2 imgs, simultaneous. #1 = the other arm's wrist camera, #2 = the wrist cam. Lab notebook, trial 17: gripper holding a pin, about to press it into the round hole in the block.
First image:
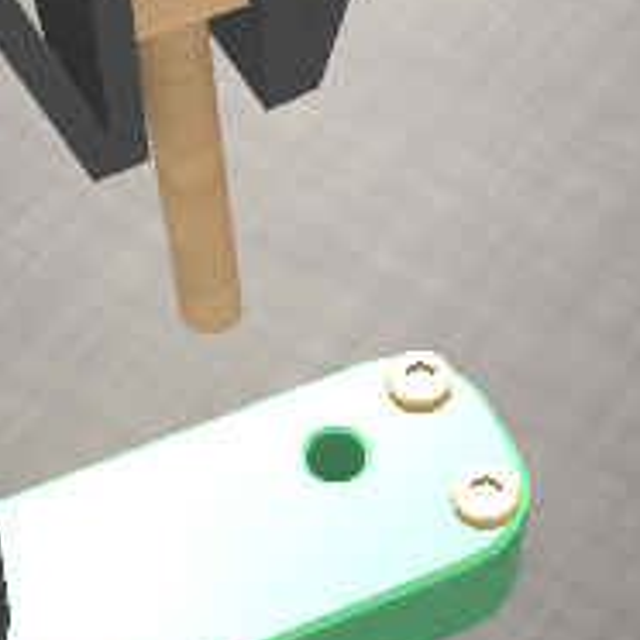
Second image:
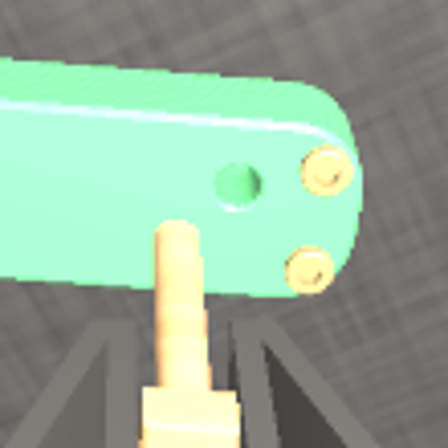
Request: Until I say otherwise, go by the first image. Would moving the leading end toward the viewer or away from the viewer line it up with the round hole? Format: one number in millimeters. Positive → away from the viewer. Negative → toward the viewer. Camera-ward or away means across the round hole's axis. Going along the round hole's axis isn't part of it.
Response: -1.3
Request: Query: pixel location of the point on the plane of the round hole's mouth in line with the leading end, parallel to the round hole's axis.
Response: (232, 453)
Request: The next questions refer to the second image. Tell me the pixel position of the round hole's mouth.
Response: (238, 188)
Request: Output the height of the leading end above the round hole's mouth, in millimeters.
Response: 22.3 mm
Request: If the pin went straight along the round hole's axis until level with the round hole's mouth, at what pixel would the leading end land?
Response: (171, 152)
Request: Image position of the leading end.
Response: (175, 241)
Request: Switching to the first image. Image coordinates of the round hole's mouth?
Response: (336, 454)
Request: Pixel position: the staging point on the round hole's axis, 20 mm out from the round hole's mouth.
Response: (328, 326)
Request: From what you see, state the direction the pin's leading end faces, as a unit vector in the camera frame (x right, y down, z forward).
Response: [0.00, 0.47, 0.88]
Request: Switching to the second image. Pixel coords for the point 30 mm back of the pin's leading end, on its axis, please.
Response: (183, 393)
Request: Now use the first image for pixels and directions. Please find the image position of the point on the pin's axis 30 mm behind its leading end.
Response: (172, 45)
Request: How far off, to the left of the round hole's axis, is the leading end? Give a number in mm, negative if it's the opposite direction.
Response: 9.9
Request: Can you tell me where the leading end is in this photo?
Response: (211, 308)
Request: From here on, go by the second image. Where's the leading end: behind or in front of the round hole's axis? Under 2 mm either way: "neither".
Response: in front
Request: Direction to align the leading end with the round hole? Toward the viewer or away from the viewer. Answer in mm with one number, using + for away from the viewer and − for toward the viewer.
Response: 5.9
